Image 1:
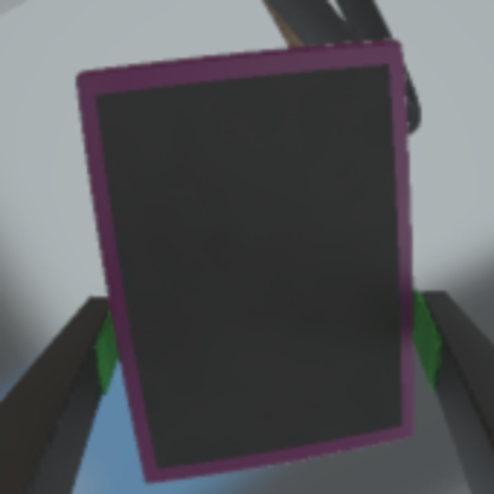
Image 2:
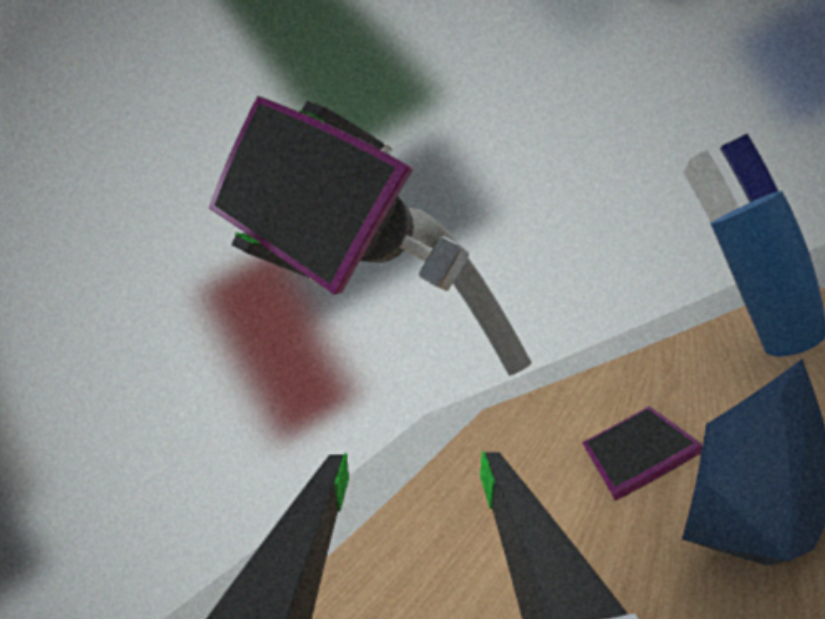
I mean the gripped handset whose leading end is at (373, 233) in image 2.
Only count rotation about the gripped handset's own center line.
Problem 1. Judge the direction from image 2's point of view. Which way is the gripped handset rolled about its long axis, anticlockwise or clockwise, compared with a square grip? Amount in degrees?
Anticlockwise, 10.0 degrees

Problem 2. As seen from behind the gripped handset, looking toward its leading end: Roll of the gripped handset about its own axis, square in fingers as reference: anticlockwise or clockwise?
Clockwise

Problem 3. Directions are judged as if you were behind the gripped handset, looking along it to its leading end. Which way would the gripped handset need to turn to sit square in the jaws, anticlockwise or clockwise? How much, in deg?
Anticlockwise, 10.0 degrees

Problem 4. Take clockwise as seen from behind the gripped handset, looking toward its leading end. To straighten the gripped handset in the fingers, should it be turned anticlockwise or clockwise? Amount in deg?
Anticlockwise, 10.0 degrees
